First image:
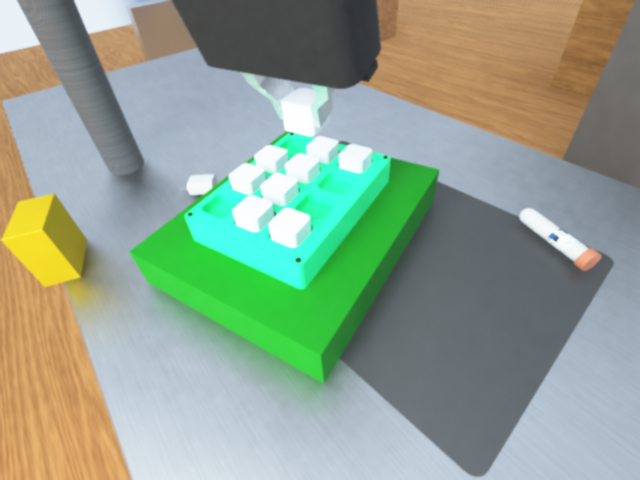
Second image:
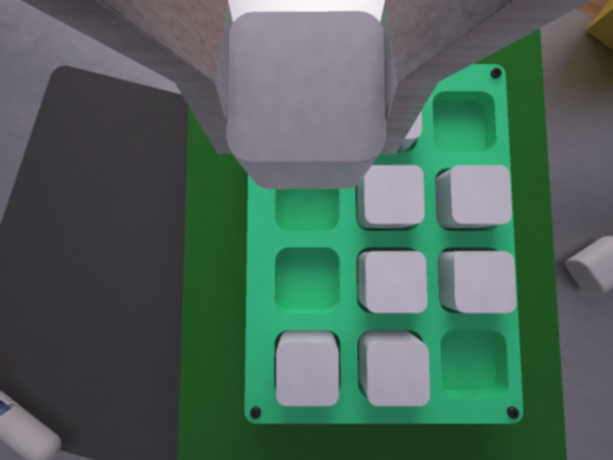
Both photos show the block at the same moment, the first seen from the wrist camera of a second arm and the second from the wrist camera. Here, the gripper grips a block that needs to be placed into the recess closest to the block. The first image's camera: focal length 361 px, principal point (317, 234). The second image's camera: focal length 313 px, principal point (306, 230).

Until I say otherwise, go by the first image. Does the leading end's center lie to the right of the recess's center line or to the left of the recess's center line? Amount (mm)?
1 mm left
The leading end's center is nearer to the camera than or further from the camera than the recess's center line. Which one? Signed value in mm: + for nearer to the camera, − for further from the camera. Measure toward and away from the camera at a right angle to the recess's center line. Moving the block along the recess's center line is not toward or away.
2
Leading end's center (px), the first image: (307, 125)
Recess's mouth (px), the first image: (315, 205)
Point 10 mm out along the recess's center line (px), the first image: (314, 197)
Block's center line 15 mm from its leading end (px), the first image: (306, 106)
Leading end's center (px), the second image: (307, 133)
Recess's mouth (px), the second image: (307, 199)
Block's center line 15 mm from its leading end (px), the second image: (306, 105)
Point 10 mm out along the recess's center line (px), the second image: (307, 195)
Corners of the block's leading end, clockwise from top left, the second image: (251, 79), (362, 79), (364, 188), (250, 189)
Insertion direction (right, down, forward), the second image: [0.00, 0.08, 1.00]
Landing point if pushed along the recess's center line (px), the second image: (306, 195)
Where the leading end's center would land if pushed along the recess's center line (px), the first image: (314, 206)
